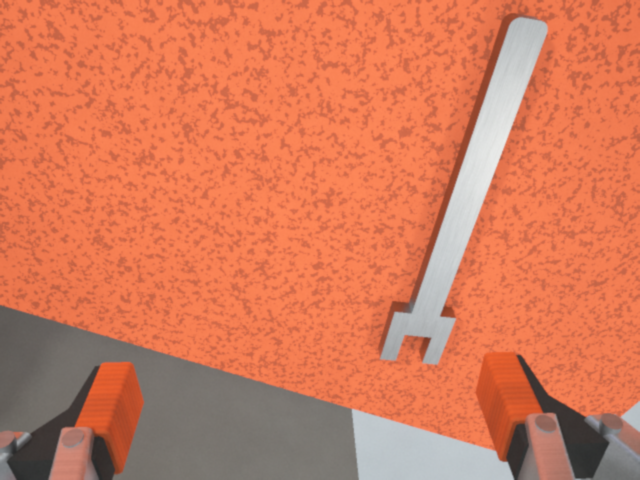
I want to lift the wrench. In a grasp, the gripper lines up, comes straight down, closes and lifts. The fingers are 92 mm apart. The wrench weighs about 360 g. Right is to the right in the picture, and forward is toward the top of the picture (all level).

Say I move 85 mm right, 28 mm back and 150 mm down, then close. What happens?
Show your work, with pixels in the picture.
Open fingertips: [379, 200] and [547, 196]
Their height above the table: 6 mm
Way in: clear.
The fingers overlap it by 4 mm from their tips.
Width at the pads: 20 mm
Once gripped, the pads press on it about 5° from head-on.
Weight: about 360 g
Center of mass: [450, 234], 24 mm horizontally from the middle of where it's gripped
The pads can hold that.
Answer: It's held firmly, and lifts cleanly.
